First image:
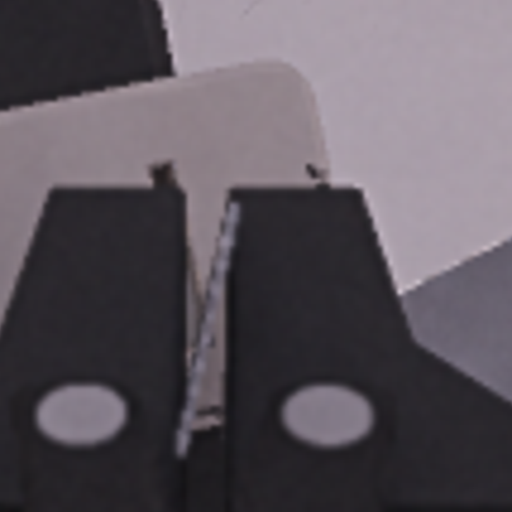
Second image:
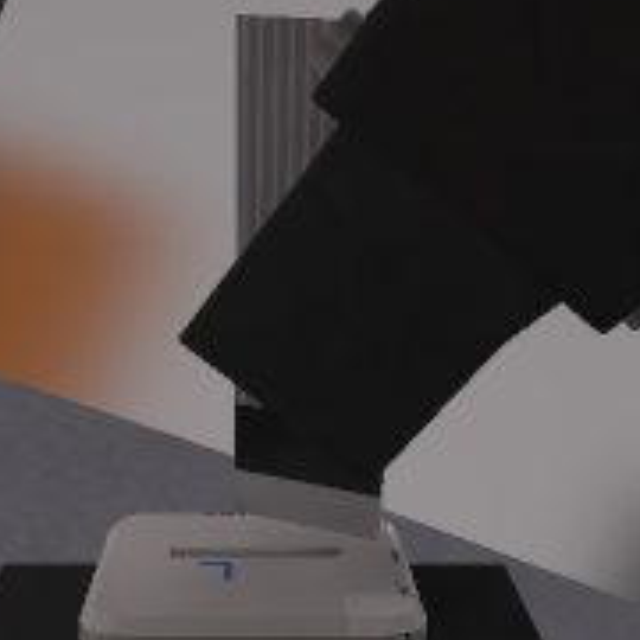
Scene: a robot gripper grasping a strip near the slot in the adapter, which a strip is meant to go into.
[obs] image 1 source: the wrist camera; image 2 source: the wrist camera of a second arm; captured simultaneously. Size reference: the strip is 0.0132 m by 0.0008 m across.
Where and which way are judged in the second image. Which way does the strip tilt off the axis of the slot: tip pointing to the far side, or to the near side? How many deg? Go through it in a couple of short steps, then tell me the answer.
If it were straight, the strip would be seen about 73° from end-on
It's seen about 64° from end-on
Its rear end leans 73 - 64 = 9° to the near side, so its tip points to the far side
=> far side, 9°
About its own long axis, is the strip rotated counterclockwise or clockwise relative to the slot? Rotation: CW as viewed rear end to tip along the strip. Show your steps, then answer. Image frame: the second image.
Across its tip, its midline runs from (235, 509) to (378, 539)
Matched to the slot, that would run from (228, 523) to (382, 524)
So it's rolled about 25° clockwise
=> clockwise
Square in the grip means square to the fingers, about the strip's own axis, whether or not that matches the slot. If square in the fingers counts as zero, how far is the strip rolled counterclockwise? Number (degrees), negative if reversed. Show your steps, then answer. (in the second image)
Across its tip, its midline runs from (235, 509) to (378, 539)
Square in the fingers, that would run from (230, 516) to (382, 532)
So it's rolled about 12° clockwise
=> -12
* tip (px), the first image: (207, 308)
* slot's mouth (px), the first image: (181, 257)
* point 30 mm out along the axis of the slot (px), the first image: (253, 233)
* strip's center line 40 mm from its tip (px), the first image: (207, 327)
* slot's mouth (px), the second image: (256, 552)
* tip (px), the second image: (305, 523)
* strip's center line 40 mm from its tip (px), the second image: (318, 47)
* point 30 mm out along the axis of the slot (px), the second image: (257, 196)
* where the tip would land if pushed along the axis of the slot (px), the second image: (305, 549)
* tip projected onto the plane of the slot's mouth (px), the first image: (202, 309)
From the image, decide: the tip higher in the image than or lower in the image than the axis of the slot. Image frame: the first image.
lower
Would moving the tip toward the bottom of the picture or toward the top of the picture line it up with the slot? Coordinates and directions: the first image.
up
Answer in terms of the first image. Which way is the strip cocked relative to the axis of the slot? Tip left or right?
right
